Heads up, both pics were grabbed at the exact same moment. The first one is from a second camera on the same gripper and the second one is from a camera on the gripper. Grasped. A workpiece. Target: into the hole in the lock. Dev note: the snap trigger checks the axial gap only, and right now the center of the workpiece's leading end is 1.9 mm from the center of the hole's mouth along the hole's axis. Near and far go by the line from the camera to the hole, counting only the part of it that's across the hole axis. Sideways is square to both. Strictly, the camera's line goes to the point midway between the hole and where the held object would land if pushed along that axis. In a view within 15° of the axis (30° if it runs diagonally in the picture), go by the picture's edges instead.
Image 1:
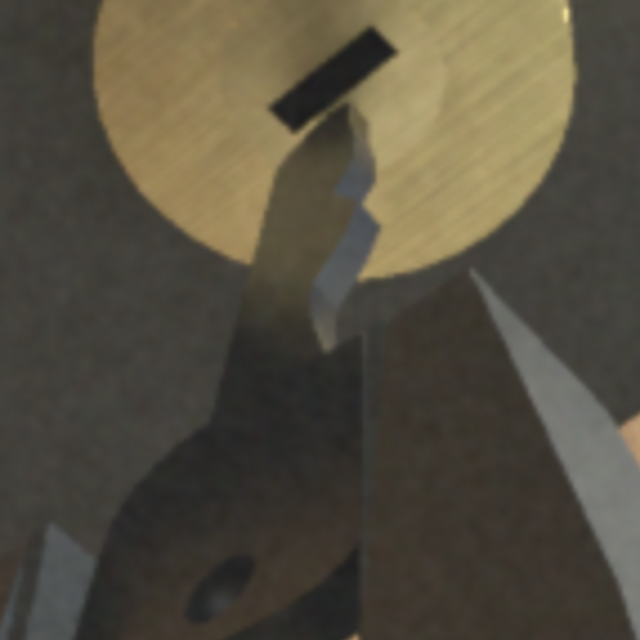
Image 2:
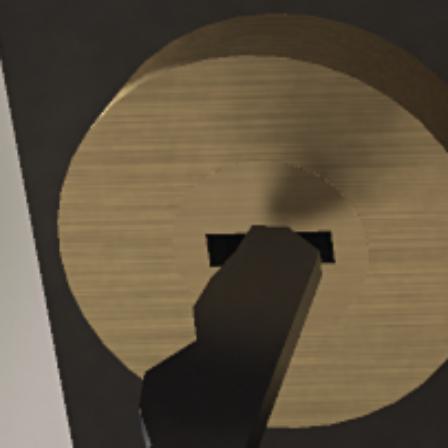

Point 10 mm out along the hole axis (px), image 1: [324, 157]

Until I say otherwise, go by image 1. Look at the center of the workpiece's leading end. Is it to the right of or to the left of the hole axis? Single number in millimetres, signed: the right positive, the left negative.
1.0

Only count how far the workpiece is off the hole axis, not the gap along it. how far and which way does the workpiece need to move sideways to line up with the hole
1.0 mm left
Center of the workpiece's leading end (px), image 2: [270, 237]

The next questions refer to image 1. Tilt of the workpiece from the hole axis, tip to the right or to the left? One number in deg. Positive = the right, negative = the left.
3

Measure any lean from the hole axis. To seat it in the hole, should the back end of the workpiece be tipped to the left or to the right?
right
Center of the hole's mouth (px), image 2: [270, 248]

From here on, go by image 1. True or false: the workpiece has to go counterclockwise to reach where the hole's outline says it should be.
True.

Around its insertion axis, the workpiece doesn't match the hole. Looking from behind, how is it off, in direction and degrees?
Clockwise by 3°
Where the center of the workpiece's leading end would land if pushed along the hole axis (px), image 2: [277, 223]
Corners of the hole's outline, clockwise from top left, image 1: [265, 107], [371, 23], [400, 52], [294, 135]
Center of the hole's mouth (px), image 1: [332, 80]
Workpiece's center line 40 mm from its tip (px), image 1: [263, 509]
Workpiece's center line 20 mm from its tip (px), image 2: [187, 431]

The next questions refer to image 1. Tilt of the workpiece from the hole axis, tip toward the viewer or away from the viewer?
Away

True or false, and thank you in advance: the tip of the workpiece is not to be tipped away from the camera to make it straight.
True

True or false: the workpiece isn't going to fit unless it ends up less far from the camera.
True

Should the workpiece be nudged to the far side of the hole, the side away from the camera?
No
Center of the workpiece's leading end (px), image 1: [343, 122]
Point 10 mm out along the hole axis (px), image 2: [230, 328]
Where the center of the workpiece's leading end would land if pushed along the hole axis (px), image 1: [345, 107]

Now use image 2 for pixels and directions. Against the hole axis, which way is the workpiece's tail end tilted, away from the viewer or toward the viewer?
Away
